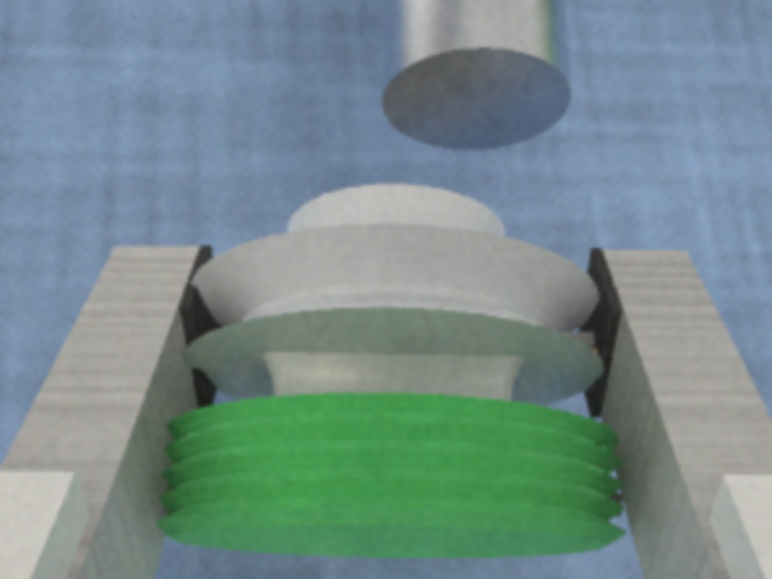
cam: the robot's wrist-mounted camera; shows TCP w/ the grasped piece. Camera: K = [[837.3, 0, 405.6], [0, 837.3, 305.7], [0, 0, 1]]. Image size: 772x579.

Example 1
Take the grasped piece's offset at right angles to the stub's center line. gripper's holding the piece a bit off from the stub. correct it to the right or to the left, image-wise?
to the right
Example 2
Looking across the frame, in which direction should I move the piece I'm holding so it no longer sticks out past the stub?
To the right.
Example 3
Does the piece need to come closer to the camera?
Yes.
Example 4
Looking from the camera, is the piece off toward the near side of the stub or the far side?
Far side
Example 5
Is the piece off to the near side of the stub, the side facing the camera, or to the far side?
far
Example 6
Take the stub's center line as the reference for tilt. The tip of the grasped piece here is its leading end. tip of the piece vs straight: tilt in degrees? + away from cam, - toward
+2°
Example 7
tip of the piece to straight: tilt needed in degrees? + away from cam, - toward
-2°
